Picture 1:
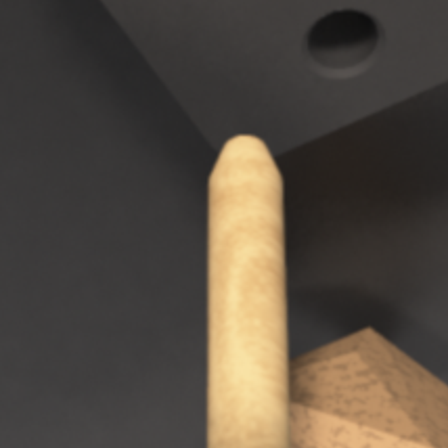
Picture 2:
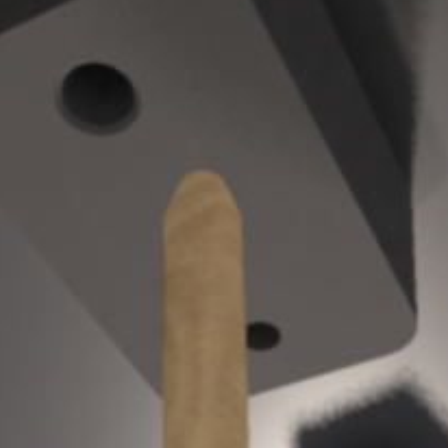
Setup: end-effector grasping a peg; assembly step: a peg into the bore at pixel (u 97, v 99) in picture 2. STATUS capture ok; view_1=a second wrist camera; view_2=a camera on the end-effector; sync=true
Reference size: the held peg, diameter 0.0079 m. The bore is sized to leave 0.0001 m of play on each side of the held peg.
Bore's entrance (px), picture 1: (343, 44)
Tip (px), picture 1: (245, 153)
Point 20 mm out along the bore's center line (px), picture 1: (363, 178)
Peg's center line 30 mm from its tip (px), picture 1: (248, 379)
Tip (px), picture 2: (202, 189)
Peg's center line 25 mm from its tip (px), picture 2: (205, 383)
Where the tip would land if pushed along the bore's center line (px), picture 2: (208, 94)
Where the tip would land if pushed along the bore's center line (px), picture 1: (236, 57)
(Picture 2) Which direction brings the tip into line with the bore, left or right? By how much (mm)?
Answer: Left, 12.0 mm
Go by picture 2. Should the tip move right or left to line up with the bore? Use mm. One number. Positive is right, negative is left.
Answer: -12.0
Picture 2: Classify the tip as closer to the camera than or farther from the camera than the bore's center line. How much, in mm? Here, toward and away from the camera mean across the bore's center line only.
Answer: Closer, 2.5 mm
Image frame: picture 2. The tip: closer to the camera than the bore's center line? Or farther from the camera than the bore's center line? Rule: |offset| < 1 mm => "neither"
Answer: Closer
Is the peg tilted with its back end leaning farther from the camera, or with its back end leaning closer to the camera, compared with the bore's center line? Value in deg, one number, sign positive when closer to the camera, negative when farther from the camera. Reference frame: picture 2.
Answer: -1
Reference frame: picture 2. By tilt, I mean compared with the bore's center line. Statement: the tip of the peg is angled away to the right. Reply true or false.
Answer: false
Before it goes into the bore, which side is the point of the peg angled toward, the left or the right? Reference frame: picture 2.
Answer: It's angled toward the left.
